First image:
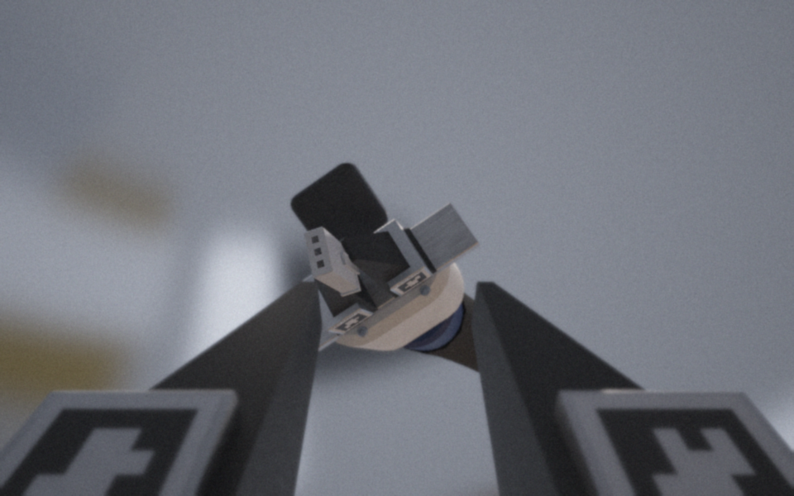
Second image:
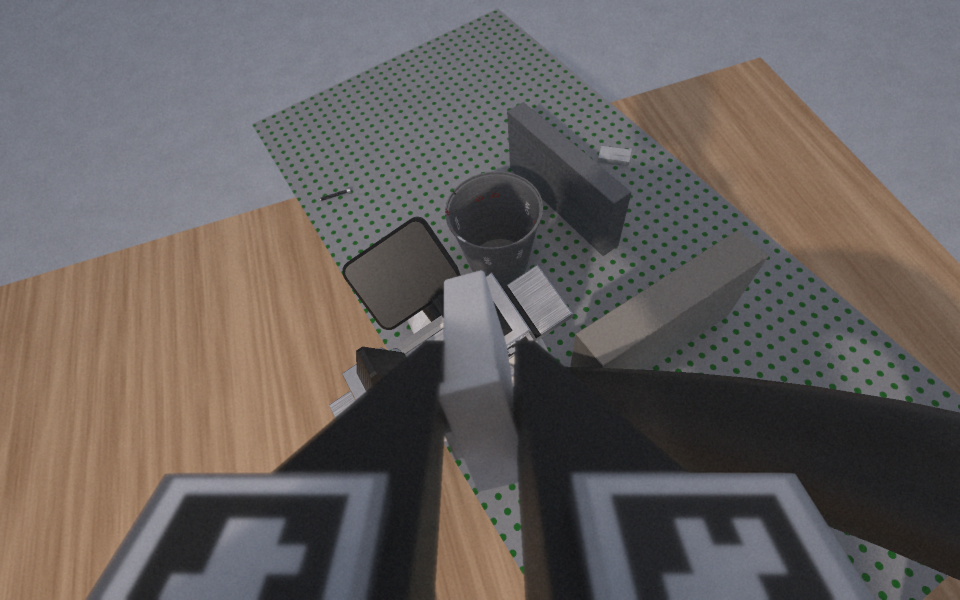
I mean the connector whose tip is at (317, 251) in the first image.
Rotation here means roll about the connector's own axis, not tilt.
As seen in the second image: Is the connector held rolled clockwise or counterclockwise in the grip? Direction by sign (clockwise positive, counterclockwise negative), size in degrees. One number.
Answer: -15
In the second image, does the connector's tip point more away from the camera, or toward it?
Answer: away
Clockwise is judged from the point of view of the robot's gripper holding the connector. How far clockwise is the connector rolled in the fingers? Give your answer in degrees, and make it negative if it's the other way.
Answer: -15
